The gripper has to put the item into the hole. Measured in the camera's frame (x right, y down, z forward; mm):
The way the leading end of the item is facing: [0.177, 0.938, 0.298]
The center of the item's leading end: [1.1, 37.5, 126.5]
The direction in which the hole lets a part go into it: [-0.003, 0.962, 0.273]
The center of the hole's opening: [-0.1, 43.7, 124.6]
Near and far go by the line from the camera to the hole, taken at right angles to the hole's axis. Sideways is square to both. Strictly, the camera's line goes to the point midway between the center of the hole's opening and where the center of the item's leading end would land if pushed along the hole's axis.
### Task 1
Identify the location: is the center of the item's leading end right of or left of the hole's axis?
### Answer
right
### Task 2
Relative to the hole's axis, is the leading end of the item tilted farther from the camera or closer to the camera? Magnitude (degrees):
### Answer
farther, 2°
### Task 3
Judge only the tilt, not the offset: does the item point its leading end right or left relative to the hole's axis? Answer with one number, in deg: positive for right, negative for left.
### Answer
10
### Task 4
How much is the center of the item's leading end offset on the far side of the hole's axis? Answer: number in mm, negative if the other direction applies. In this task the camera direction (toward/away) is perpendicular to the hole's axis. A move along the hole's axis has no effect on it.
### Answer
3.6
